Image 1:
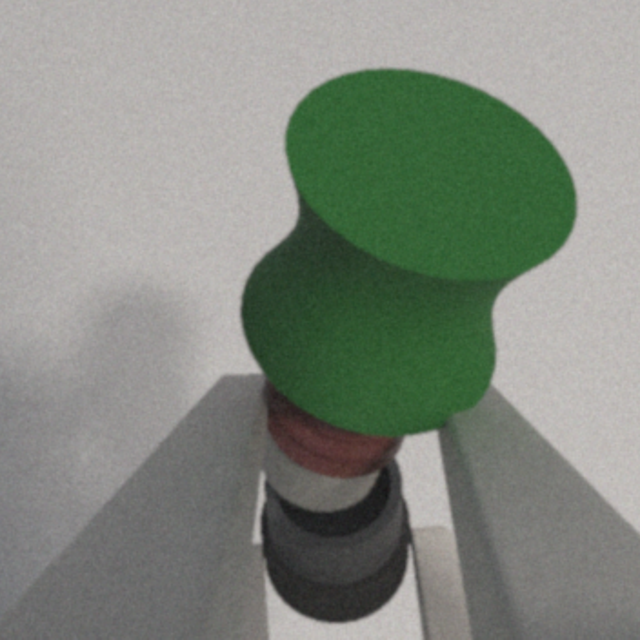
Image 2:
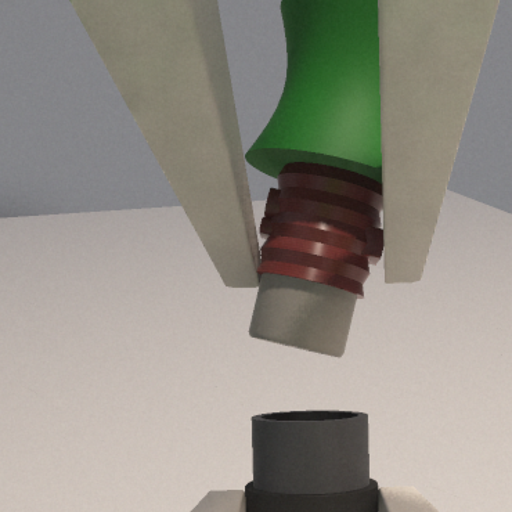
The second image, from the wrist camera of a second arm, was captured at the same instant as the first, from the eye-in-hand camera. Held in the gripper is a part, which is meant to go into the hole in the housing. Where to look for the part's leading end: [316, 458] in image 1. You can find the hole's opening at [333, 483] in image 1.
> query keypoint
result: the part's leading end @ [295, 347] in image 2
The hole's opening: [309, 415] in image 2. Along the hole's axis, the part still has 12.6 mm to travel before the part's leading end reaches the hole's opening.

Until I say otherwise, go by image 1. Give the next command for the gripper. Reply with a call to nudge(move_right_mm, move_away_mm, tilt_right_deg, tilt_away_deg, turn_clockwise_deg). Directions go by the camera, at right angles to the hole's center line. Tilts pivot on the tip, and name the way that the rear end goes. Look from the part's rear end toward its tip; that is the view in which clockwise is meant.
nudge(2.2, 2.8, -14, -3, 0)
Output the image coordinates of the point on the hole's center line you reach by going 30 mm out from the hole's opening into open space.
[328, 374]
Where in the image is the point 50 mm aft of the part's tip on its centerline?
[410, 221]
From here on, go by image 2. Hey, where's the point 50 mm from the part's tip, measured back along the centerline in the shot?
[358, 76]
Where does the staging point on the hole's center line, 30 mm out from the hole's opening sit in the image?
[305, 250]
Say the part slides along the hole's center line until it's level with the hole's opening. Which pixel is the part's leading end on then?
[296, 417]
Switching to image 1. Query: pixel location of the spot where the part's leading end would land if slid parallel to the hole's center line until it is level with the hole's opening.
[319, 500]
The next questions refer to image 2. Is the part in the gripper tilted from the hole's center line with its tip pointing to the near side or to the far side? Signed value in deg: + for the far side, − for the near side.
-2
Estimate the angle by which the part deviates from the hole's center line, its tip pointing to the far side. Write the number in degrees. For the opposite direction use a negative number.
-2
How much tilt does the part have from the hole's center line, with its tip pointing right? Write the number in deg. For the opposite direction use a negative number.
-15
